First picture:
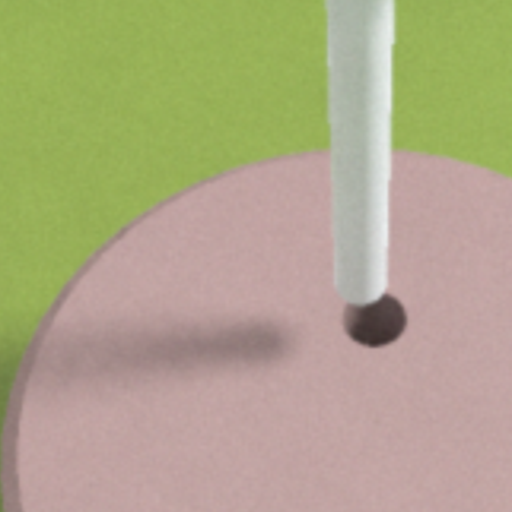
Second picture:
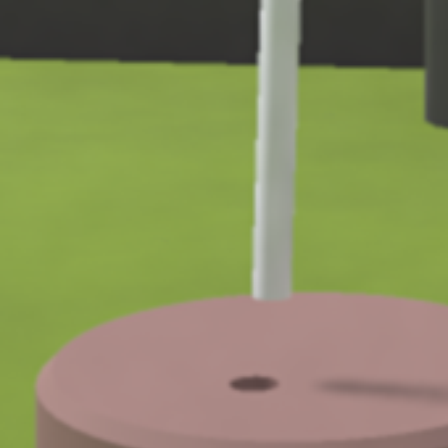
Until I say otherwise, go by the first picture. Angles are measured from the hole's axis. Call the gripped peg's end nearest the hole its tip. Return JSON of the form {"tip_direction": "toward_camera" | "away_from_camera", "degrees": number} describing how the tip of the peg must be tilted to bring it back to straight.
{"tip_direction": "toward_camera", "degrees": 4}
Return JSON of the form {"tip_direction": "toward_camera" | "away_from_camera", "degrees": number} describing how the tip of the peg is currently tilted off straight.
{"tip_direction": "away_from_camera", "degrees": 4}
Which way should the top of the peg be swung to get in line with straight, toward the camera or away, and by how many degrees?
Away from the camera, 4°
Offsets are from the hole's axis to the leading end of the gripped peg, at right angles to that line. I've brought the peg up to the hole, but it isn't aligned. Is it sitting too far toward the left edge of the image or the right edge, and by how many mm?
The left edge, 1 mm
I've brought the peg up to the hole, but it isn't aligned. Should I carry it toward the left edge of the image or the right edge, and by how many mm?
The right edge, 1 mm
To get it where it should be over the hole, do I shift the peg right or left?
right
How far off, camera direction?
2 mm too close to the camera.
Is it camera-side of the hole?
Yes.
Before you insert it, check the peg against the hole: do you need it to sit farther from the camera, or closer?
Farther
